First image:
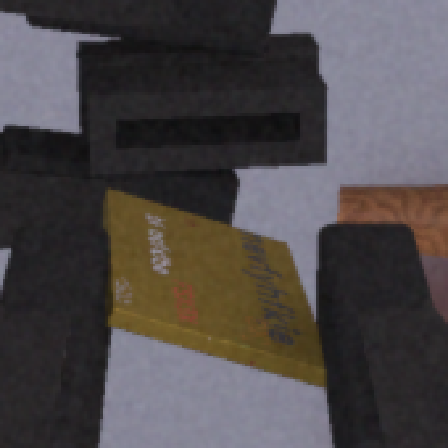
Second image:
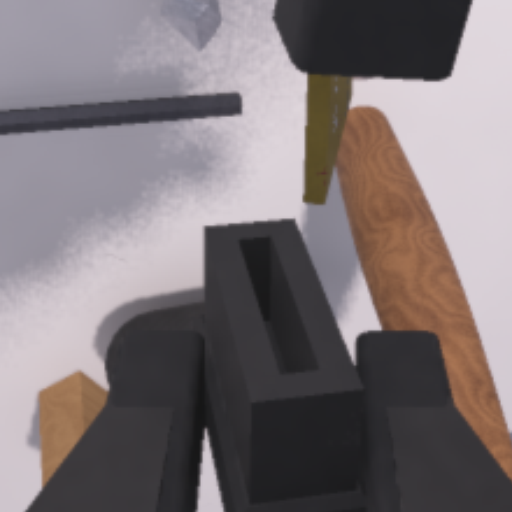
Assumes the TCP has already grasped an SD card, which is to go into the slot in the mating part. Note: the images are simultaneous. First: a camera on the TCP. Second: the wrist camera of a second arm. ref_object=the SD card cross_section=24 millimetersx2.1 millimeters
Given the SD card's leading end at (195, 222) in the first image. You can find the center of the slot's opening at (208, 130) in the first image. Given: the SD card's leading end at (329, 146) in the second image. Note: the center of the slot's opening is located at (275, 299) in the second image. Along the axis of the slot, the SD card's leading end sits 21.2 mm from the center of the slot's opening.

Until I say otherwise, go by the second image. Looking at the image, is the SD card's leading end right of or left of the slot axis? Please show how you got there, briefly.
Leading end at (329, 146), slot at (275, 299)
Gap along the axis ≈ 21.2 mm
Pushed straight in, it lands at (321, 314)
Its miss has a component of 46.9 px right
Scale that way ≈ 8.91 px/mm
Offset = 46.9 / 8.91 = 5.3 mm
=> Right
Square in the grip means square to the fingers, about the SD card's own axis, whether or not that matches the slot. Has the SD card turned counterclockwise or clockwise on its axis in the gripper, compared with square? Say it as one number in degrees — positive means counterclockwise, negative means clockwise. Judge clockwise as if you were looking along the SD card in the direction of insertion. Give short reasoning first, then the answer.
Across its leading end, its midline runs from (319, 145) to (339, 147)
Square in the fingers, that would run from (319, 147) to (339, 145)
So it's rolled about 21° clockwise
=> -21
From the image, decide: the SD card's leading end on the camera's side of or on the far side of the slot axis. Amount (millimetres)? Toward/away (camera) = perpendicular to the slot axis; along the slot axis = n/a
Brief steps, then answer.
The second image: leading end at (329, 146), slot at (275, 299)
The first image: leading end at (195, 222), slot at (208, 130)
Let g be the gap along the axis, d the offset away from the second image's camera, and s the offset to the right in the second image
s ≈ 5.3 mm
In the second image it looks 15.7 mm out along the axis: 0.81 g + 0.58 d - 0.01 s = 15.7
In the first image it looks -4.7 mm across the axis (right is positive): 0.89 d - 0.46 s = -4.7
Solving: g = 21.3 mm, d = -2.5 mm
=> Camera's side, 2.5 mm
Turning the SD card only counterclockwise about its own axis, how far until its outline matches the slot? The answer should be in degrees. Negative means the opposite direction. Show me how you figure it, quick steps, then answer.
Across its leading end, its midline runs from (319, 145) to (339, 147)
Matched to the slot, that would run from (319, 147) to (339, 145)
So it's rolled about 21° clockwise
=> 21
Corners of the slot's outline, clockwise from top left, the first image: (115, 120), (301, 112), (300, 141), (116, 148)
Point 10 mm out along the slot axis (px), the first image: (215, 155)
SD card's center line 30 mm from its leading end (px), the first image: (219, 340)
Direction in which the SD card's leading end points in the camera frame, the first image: [-0.08, -0.24, 0.97]
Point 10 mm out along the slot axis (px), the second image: (277, 224)
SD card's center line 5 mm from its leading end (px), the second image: (331, 102)
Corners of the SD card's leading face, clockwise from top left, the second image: (333, 95), (352, 97), (325, 206), (302, 204)
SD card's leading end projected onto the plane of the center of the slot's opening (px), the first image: (183, 162)
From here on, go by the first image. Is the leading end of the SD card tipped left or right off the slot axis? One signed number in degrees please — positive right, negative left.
0
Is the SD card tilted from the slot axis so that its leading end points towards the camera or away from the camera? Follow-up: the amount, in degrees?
0°
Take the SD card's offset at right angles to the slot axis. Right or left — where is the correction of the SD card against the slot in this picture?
Right
